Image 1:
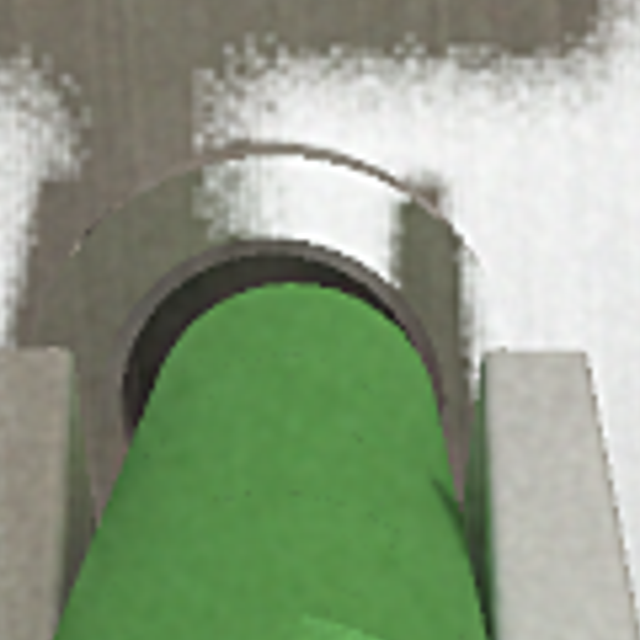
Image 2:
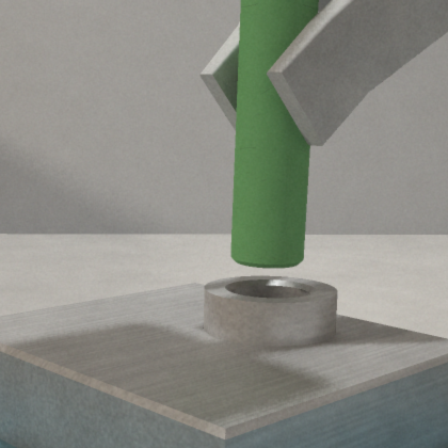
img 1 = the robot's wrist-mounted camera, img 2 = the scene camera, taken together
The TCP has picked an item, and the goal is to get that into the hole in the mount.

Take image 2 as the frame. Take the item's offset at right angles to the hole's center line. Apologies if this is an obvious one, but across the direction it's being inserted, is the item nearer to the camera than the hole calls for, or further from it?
further

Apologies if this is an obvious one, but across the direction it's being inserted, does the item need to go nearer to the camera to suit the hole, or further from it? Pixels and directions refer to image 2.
nearer

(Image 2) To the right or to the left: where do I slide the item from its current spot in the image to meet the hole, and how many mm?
To the right, 1.2 mm

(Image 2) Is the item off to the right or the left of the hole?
It's off to the left.

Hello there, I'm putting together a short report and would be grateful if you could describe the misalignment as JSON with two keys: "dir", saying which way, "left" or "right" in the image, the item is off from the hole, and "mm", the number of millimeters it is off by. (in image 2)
{"dir": "left", "mm": 1.2}
